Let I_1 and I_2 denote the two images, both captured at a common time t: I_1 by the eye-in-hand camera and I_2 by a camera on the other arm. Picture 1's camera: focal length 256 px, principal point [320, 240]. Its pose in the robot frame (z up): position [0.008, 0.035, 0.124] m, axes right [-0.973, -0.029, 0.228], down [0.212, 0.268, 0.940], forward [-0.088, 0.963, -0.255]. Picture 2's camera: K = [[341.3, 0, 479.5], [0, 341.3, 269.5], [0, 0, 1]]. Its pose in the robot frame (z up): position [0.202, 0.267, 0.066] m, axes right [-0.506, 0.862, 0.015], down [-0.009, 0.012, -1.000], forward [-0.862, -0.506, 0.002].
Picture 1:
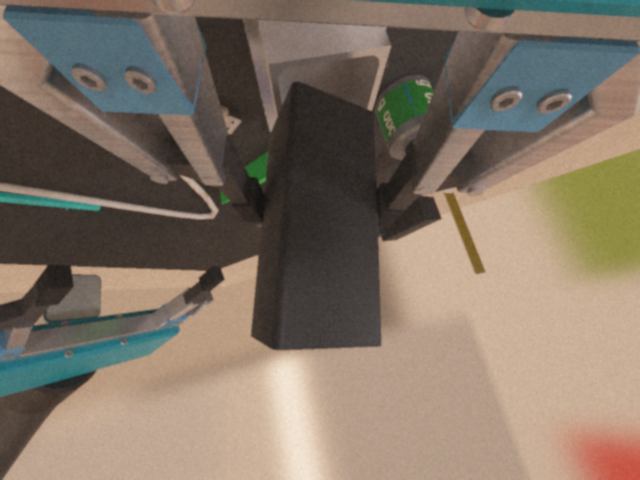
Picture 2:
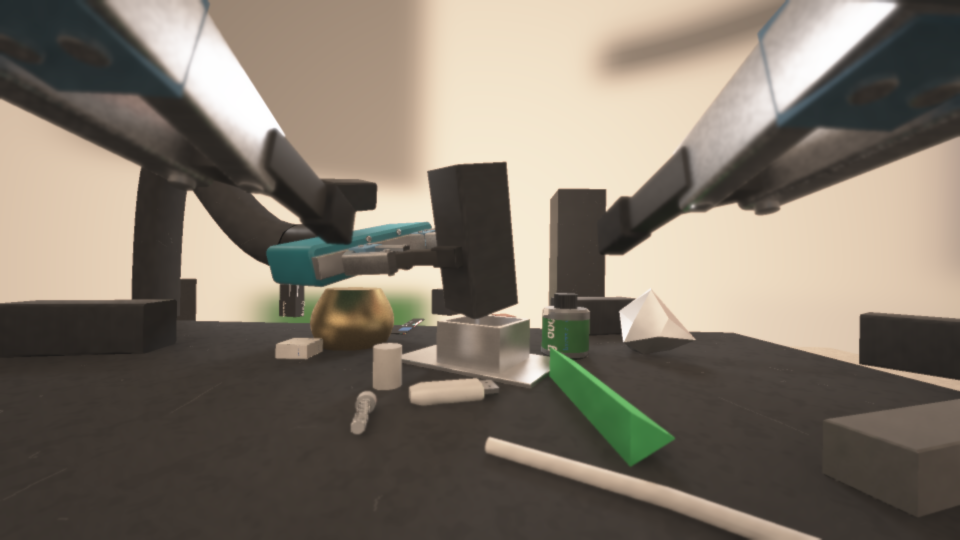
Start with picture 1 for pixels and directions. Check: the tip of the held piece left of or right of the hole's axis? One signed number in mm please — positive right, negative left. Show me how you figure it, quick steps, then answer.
Tip at [318, 126], hole at [327, 104]
Gap along the axis ≈ 11.7 mm
Pushed straight in, it lands at [313, 107]
Its miss has a component of 14.3 px left
Scale that way ≈ 2.02 px/mm
Offset = 14.3 / 2.02 = 7.1 mm
Answer: -7.1
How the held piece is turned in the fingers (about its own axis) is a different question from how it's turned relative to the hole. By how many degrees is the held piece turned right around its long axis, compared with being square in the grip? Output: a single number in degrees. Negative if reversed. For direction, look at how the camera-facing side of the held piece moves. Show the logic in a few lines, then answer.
Across its tip, its midline runs from [279, 112] to [353, 138]
Square in the fingers, that would run from [277, 124] to [359, 128]
So it's rolled about 23° right
Answer: 23
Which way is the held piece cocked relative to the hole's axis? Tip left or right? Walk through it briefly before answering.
Tip at [318, 126]
50 mm back along its center line: [315, 223]
If it were straight, that would be at [344, 220]
The difference has a component of 28.8 px left
At about 2.27 px/mm, that's 28.8 / 2.27 = 12.7 mm
Its back end leans asin(12.7 / 50) = 15° that way, so its tip points right
Answer: right
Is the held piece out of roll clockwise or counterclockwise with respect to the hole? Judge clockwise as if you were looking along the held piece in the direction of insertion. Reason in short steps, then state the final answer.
Across its tip, its midline runs from [279, 112] to [353, 138]
Matched to the hole, that would run from [277, 124] to [359, 128]
So it's rolled about 23° clockwise
Answer: clockwise
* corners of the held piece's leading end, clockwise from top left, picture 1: [293, 78], [377, 113], [335, 158], [268, 137]
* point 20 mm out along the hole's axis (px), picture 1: [337, 137]
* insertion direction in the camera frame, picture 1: [-0.23, -0.94, 0.25]
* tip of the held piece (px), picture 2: [481, 305]
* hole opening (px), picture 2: [485, 319]
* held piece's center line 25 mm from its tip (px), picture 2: [477, 272]
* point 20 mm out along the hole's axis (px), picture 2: [485, 293]
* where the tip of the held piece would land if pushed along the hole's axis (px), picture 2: [481, 321]
